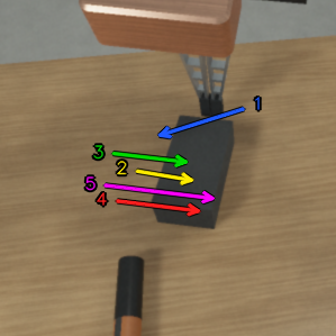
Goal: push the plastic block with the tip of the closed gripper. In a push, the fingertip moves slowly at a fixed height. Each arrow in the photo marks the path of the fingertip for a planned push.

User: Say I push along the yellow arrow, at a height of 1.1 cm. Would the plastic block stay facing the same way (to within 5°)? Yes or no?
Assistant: No
